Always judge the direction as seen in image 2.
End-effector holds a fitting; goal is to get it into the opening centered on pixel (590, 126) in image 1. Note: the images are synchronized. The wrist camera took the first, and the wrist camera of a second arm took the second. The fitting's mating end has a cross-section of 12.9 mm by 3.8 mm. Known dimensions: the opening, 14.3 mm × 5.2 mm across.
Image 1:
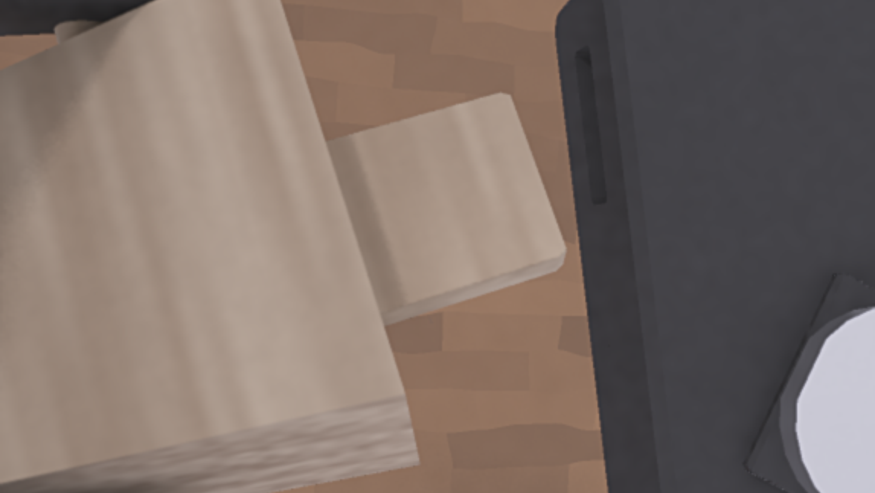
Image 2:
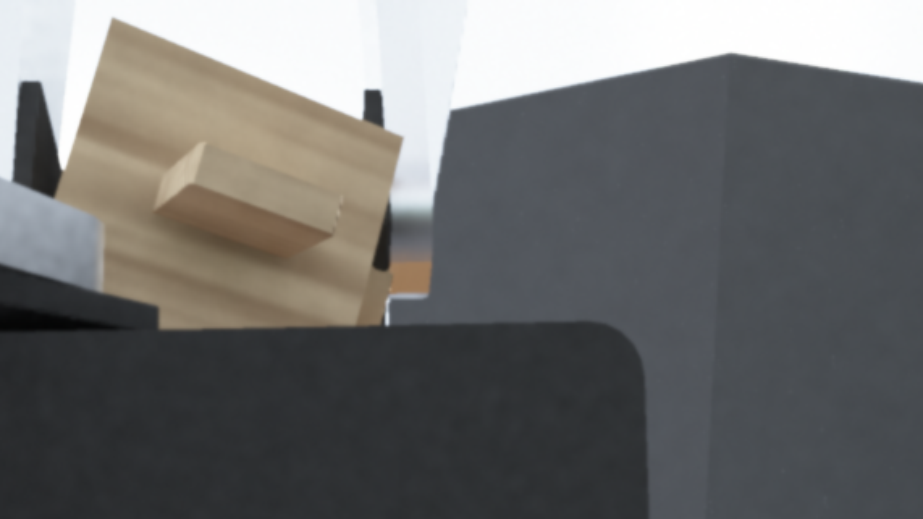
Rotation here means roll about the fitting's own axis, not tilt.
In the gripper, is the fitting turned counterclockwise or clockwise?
Clockwise
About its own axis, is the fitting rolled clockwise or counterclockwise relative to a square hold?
Clockwise
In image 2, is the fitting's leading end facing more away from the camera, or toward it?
Toward
